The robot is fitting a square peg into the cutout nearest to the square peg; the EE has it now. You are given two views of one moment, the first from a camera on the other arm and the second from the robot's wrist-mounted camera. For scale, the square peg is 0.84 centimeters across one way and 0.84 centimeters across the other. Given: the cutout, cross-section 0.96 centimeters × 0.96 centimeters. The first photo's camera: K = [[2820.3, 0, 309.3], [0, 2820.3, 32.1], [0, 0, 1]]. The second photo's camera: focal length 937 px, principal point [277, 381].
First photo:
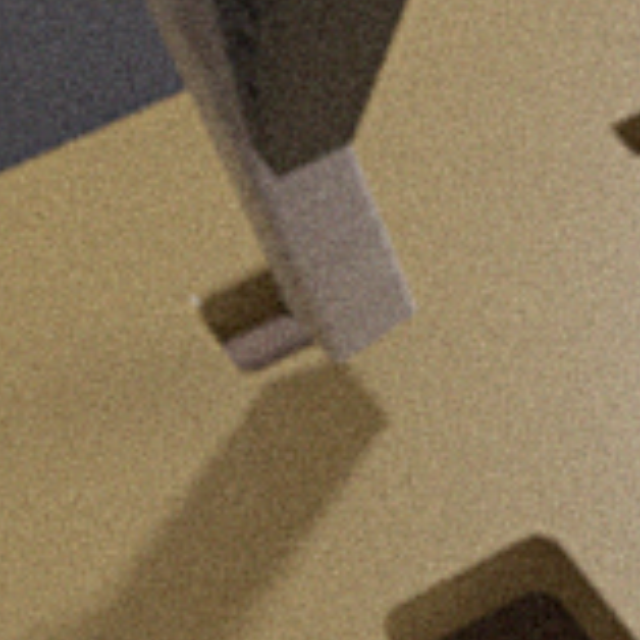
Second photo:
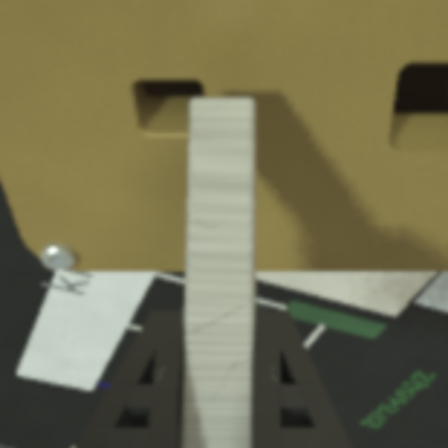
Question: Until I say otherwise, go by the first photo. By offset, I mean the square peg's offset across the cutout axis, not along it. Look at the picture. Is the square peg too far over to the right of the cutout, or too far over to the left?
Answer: right
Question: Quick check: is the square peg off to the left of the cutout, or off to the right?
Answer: It's off to the right.
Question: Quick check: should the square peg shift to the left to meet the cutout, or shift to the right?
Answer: It should shift to the left.
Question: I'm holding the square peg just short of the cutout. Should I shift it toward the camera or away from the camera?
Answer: I should shift it away from the camera.
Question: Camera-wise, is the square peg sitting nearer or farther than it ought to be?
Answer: nearer
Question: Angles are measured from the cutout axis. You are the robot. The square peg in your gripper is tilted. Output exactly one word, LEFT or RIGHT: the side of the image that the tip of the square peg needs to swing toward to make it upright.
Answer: LEFT
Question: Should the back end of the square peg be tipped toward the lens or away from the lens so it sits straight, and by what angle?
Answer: Away from the lens, 6°
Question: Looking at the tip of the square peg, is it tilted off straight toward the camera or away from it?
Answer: Away
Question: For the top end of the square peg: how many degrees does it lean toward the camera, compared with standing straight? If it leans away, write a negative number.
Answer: +6°
